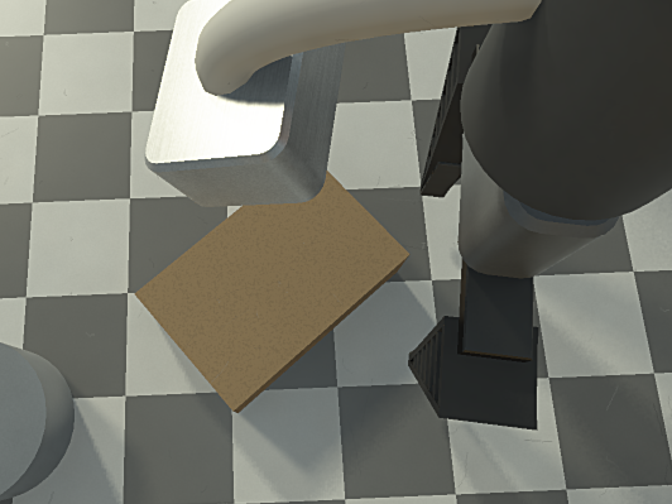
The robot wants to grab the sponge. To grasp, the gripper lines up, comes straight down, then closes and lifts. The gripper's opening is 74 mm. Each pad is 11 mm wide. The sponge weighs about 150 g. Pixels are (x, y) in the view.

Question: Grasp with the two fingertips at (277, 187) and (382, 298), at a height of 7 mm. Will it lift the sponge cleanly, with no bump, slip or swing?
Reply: Yes
